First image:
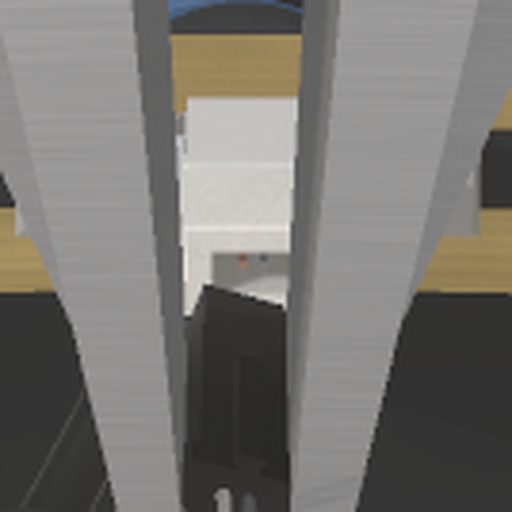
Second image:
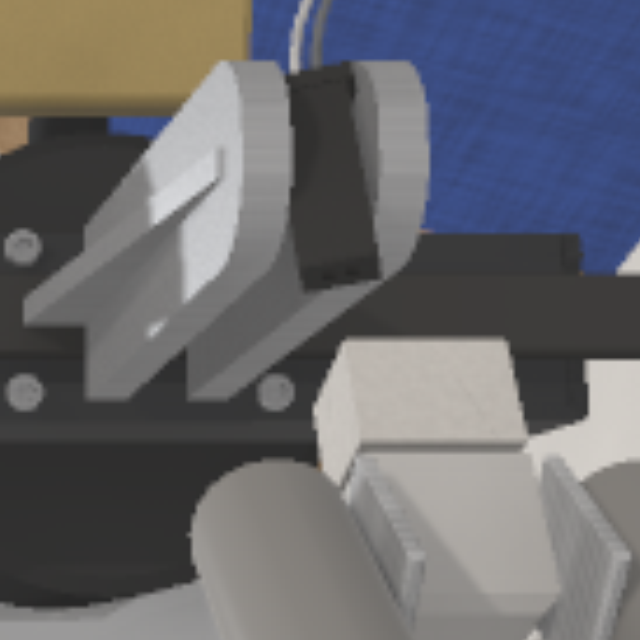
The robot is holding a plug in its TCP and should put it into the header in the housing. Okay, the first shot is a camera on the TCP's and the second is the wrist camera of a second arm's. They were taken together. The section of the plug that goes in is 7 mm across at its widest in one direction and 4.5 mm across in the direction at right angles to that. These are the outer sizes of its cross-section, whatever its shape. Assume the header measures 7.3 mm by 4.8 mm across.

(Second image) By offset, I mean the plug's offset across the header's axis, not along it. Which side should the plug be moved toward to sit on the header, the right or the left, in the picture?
right
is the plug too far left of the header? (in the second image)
yes
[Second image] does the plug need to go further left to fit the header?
no
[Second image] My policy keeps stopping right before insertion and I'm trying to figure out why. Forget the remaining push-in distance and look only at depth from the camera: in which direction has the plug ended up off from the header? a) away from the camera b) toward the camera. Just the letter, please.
a
